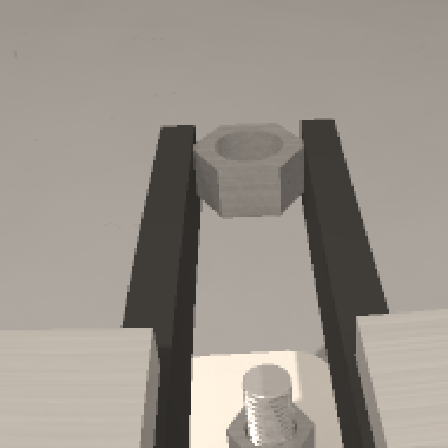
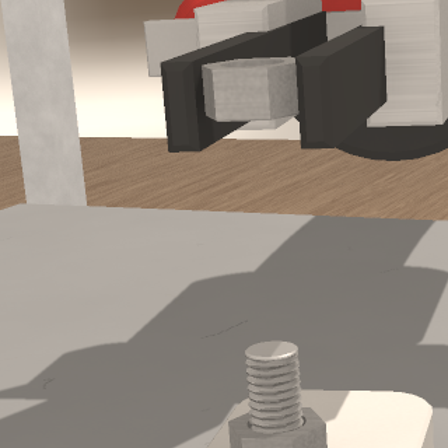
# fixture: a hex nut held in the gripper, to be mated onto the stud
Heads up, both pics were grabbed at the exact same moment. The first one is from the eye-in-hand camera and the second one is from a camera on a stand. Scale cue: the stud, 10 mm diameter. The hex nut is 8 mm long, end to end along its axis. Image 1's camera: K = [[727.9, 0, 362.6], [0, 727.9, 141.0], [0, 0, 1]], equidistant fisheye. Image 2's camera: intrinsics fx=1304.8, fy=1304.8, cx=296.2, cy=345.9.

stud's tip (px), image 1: [266, 380]
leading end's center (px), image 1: [251, 191]
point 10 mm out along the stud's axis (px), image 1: [263, 342]
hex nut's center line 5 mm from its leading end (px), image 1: [249, 164]
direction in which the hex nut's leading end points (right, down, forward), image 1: [-0.03, 0.90, 0.44]
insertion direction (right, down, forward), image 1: [-0.03, 0.90, 0.44]
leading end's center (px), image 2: [256, 114]
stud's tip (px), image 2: [271, 348]
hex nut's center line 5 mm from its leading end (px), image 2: [254, 84]
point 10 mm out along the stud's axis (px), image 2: [267, 295]
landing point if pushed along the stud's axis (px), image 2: [273, 350]
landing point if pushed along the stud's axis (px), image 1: [263, 376]

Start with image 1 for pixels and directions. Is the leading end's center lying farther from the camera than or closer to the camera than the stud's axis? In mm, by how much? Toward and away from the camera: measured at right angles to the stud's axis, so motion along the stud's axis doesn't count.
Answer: 1 mm farther

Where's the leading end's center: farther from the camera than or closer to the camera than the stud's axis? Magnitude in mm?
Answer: 1 mm farther

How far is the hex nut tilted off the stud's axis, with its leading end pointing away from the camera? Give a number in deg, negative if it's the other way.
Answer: 0

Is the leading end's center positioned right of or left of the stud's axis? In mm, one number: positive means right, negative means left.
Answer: -1

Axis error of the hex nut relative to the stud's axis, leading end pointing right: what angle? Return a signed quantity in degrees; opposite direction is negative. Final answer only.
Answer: 0
